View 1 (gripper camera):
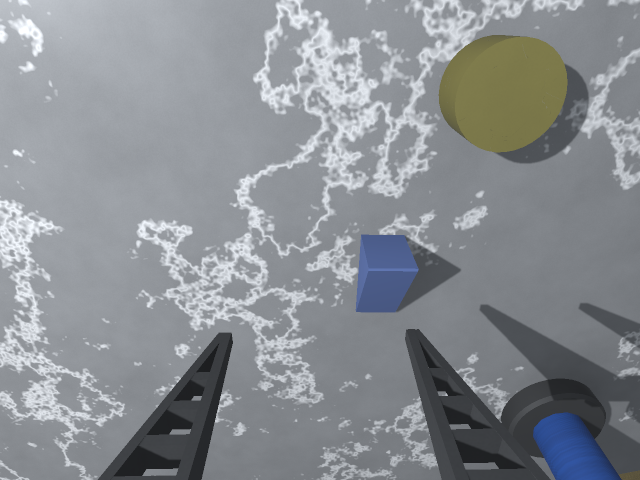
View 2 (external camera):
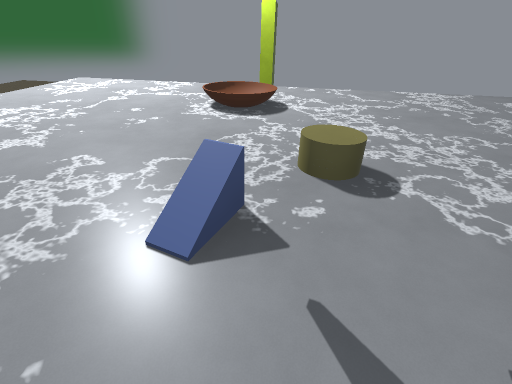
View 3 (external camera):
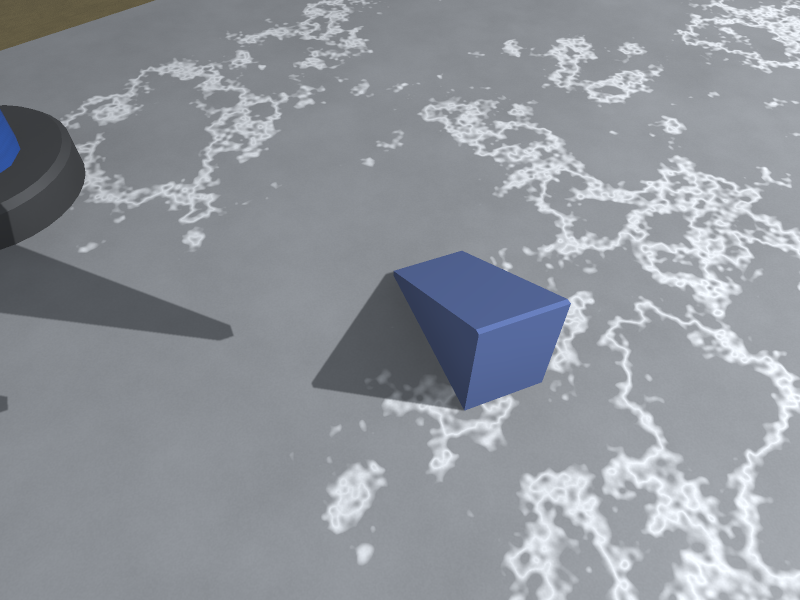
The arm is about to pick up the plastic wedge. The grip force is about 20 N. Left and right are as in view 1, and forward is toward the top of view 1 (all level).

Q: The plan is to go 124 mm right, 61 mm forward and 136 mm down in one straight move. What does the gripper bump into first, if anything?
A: The cylinder
